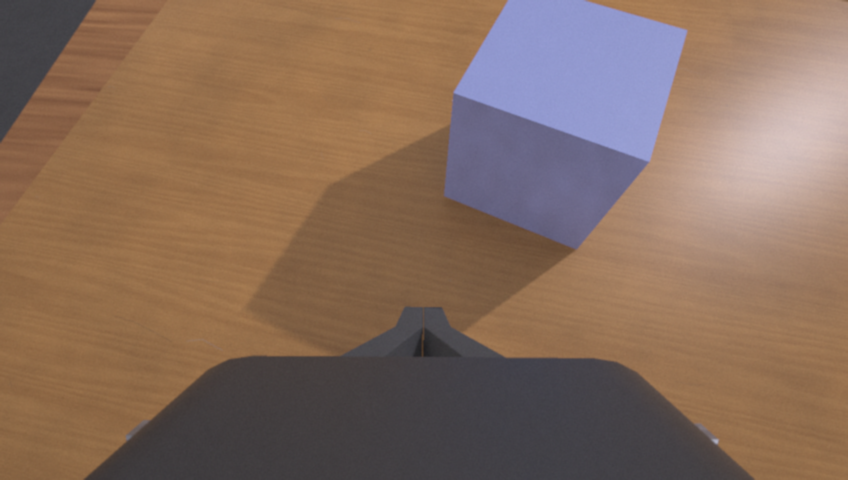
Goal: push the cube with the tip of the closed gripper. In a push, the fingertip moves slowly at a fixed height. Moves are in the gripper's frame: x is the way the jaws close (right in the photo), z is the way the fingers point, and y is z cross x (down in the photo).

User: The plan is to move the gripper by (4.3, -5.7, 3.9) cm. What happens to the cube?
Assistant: It slides along with almost no turn.

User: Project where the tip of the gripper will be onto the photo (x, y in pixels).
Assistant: (521, 175)

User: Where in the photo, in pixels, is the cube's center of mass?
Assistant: (549, 123)

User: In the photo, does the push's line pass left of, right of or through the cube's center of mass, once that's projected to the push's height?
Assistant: Through it

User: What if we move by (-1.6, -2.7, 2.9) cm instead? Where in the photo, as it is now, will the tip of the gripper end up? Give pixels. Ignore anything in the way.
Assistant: (387, 245)

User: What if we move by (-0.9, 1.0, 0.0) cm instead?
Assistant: (399, 355)

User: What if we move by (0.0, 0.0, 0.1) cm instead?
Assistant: (423, 330)

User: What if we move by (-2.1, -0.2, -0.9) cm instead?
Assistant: (363, 333)

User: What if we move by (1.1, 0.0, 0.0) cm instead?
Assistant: (452, 330)
